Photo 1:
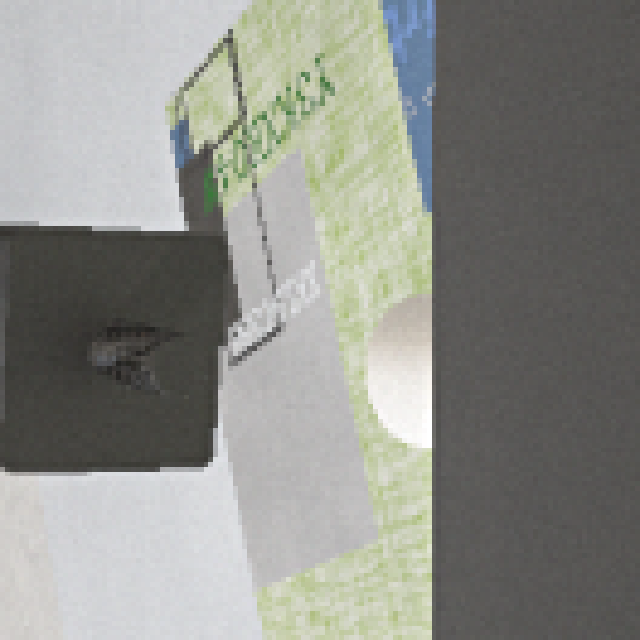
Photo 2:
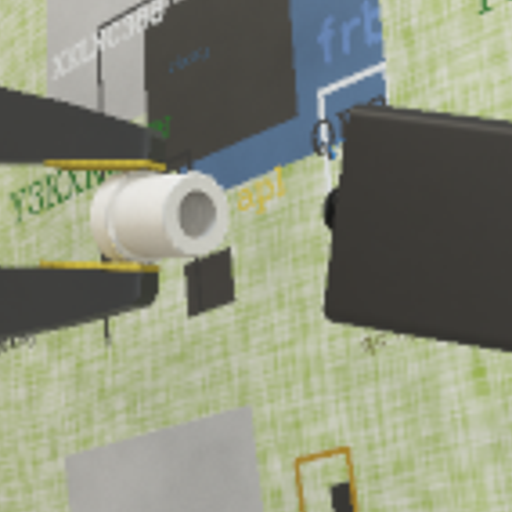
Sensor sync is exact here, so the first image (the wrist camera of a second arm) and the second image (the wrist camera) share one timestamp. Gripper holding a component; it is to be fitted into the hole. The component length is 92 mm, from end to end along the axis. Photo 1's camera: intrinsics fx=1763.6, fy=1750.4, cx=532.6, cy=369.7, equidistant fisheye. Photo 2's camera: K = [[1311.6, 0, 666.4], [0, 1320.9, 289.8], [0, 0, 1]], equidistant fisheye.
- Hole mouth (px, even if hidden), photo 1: (425, 370)
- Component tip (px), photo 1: (180, 366)
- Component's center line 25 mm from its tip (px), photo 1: (86, 344)
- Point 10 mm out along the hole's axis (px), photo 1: (366, 370)
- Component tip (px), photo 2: (340, 209)
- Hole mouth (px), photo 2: (197, 214)
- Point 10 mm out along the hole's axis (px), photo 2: (229, 213)
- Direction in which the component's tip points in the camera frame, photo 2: [-0.82, -0.13, 0.56]
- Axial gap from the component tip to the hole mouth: 4.3 cm
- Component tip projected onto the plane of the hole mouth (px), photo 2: (184, 216)
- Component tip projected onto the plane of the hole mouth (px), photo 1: (402, 365)

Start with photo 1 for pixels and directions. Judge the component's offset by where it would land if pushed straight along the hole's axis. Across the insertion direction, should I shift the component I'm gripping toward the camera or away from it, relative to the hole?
I should shift it away from the camera.

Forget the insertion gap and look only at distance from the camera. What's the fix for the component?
Move it away from the camera.

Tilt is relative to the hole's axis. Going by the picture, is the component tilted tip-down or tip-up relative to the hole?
tip-down

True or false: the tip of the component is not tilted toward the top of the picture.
True

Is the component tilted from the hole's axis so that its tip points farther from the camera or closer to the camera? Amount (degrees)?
0°

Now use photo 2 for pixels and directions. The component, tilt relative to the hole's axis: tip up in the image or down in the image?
Up
